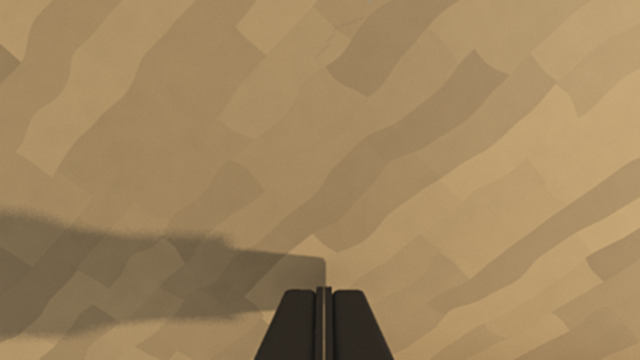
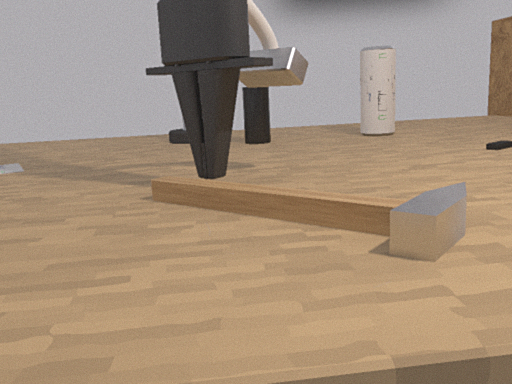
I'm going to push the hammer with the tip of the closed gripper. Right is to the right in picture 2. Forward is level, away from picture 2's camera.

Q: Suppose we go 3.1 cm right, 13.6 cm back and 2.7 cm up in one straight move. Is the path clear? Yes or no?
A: Yes
